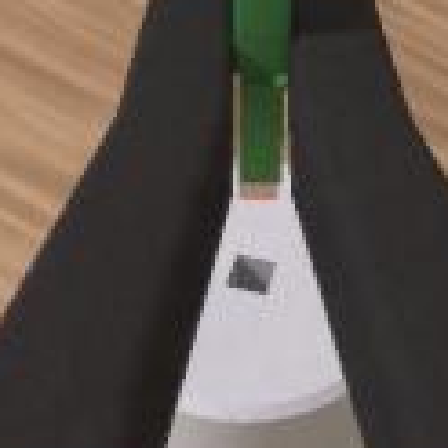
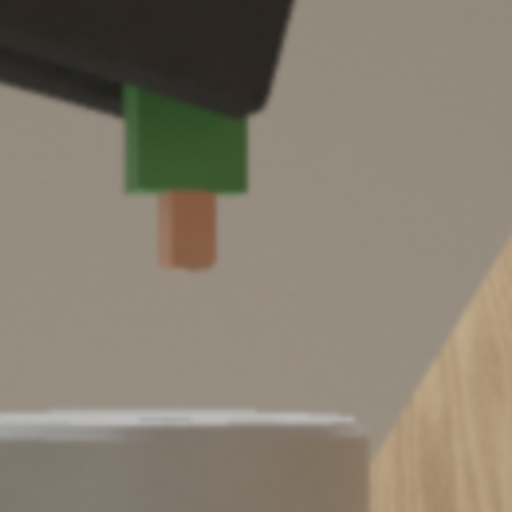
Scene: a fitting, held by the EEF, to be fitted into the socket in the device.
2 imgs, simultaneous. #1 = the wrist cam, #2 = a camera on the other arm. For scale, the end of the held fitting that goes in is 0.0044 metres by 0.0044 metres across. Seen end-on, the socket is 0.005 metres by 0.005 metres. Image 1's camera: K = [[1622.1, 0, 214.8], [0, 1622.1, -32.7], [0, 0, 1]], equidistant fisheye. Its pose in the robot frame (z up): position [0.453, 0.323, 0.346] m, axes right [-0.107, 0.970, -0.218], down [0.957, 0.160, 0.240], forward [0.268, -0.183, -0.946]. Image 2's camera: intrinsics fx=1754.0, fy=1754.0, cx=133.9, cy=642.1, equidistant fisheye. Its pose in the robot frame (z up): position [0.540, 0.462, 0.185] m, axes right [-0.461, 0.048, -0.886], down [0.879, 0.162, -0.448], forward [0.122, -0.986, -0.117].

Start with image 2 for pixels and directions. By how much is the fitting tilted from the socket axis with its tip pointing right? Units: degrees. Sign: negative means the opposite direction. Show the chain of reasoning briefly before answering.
Tip at [186, 269]
10 mm back along its center line: [186, 163]
If it were straight, that would be at [186, 163]
The difference has a component of 0.0 px left
At about 10.72 px/mm, that's 0.0 / 10.72 = 0.0 mm
Its rear end leans asin(0.0 / 10) = 0° that way
Final answer: 0

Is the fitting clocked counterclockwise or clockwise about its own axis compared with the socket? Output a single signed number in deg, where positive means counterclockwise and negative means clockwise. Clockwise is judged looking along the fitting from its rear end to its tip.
16

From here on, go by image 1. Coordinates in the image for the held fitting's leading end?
[258, 188]

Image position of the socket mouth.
[251, 274]

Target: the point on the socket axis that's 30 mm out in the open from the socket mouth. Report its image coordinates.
[254, 105]

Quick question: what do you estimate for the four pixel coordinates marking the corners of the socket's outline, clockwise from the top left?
[237, 253], [277, 263], [265, 295], [225, 285]

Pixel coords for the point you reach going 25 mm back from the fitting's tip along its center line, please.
[261, 32]

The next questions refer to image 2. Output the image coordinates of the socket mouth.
[164, 417]

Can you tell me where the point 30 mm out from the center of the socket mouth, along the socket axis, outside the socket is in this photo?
[164, 100]

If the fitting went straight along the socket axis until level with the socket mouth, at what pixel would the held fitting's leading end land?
[186, 417]

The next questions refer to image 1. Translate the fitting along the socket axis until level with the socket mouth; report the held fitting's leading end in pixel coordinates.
[257, 261]
